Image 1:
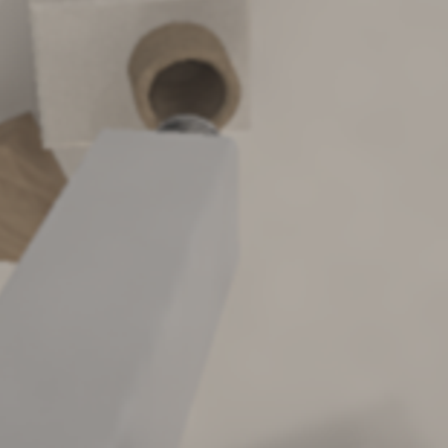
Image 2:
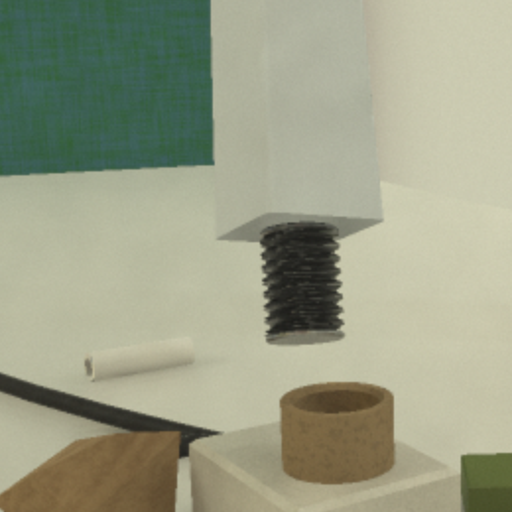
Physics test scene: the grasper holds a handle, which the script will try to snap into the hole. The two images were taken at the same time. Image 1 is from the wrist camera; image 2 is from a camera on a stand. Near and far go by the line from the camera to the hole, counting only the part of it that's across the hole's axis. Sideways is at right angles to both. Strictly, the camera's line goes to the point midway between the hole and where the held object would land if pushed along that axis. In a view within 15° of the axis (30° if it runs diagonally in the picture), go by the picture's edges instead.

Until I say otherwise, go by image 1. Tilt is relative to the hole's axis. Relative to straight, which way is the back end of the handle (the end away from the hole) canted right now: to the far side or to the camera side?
Camera side
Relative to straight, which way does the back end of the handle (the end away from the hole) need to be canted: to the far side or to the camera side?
Far side
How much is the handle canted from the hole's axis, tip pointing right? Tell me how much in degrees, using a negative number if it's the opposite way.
+16.5
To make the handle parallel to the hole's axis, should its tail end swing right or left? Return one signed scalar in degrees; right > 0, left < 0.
+16.5
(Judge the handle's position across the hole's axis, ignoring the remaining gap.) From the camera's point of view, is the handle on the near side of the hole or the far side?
The far side.
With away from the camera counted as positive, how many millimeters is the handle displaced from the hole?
4.8 mm
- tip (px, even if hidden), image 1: [189, 150]
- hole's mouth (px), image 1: [188, 96]
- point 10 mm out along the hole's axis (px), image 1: [196, 119]
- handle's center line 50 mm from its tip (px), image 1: [132, 274]
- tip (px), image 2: [305, 340]
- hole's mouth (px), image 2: [337, 398]
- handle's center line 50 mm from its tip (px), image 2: [291, 94]
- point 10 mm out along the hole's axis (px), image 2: [335, 349]
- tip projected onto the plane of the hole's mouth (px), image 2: [307, 400]
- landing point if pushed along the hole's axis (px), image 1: [179, 120]
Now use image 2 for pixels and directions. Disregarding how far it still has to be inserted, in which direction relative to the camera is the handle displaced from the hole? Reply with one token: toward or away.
toward
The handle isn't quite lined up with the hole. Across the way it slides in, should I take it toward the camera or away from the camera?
away
